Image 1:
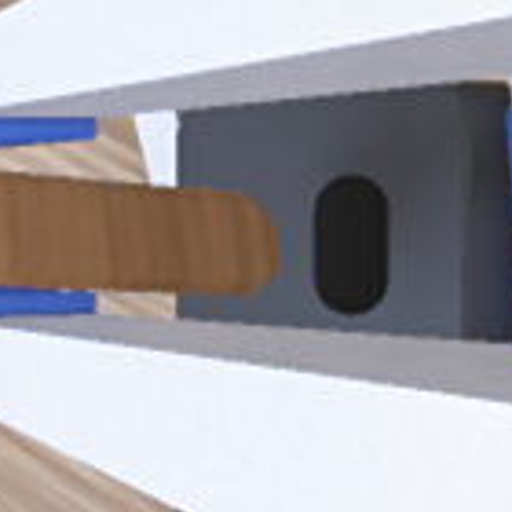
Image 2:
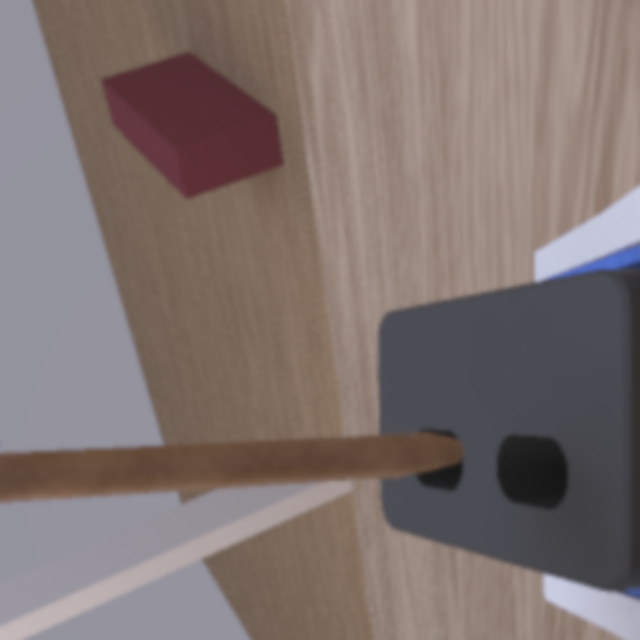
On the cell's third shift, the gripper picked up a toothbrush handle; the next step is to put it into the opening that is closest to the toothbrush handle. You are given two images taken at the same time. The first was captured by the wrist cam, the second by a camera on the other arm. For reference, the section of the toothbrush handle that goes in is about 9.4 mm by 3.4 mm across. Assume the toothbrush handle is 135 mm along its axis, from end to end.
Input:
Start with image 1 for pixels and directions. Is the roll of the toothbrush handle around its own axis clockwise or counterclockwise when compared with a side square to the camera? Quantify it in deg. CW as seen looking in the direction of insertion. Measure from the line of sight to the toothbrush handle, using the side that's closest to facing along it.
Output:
13° counterclockwise
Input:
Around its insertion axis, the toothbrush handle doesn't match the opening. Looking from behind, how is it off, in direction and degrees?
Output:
Counter-clockwise by 10°
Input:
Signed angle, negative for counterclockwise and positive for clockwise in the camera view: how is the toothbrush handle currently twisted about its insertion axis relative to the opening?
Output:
-10°
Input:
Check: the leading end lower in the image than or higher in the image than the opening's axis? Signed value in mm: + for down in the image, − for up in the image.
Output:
-0.2
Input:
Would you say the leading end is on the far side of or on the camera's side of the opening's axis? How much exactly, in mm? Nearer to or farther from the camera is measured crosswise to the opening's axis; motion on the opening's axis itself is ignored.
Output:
2.1 mm to the far side
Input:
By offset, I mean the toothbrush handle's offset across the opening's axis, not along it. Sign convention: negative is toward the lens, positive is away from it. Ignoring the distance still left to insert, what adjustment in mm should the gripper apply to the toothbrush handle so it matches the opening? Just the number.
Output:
-2.1
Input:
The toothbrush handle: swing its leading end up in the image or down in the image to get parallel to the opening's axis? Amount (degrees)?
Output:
3° up
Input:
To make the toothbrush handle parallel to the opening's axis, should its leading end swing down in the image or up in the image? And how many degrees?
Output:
3° up
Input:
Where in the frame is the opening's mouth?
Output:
[350, 245]
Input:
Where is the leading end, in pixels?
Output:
[266, 246]
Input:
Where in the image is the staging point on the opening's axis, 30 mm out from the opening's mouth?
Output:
[126, 251]
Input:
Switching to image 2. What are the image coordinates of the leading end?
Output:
[447, 453]
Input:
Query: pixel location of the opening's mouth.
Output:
[530, 470]
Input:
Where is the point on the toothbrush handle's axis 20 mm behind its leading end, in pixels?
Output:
[246, 464]
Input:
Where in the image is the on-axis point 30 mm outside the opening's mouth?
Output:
[230, 488]
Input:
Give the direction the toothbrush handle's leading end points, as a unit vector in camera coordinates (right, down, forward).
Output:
[0.92, -0.05, 0.38]
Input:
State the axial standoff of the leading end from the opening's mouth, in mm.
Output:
8.9
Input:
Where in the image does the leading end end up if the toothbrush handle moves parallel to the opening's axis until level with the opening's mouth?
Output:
[530, 449]
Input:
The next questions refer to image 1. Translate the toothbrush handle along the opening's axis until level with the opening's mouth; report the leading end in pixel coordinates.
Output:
[327, 244]
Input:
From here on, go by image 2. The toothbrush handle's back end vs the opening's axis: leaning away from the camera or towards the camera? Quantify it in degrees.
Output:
3° towards
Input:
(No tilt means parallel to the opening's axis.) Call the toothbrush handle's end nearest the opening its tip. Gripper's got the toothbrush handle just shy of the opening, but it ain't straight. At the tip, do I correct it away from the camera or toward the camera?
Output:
Toward
